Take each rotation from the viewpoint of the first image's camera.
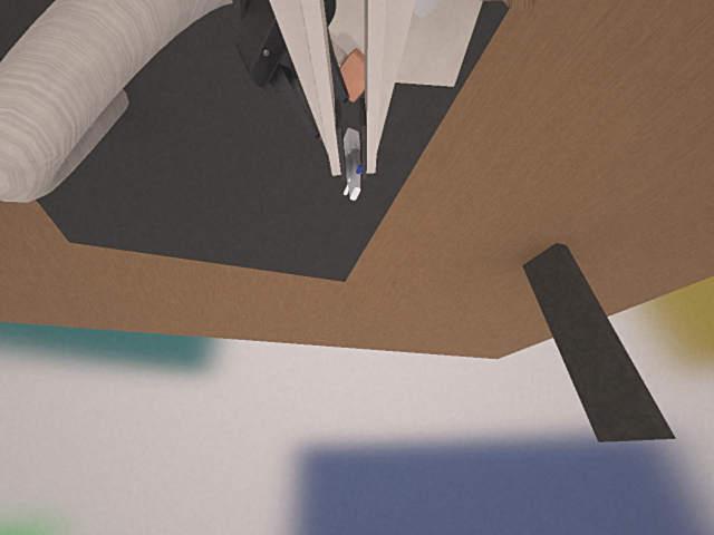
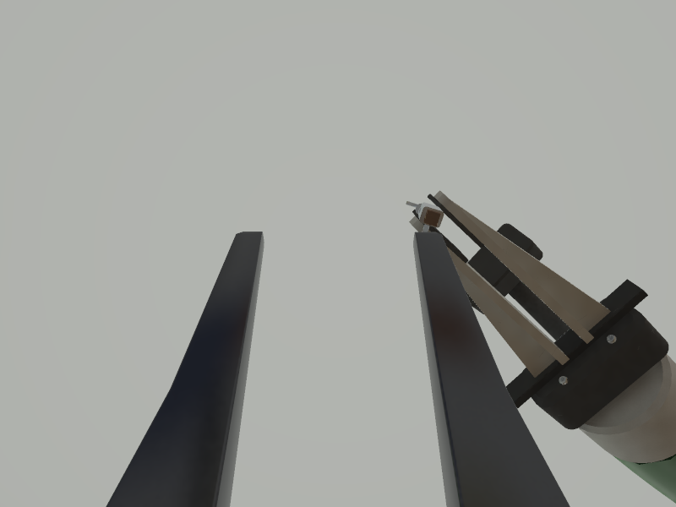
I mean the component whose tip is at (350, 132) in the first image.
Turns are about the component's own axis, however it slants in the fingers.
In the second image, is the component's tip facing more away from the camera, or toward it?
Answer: toward
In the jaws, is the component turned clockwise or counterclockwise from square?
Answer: clockwise
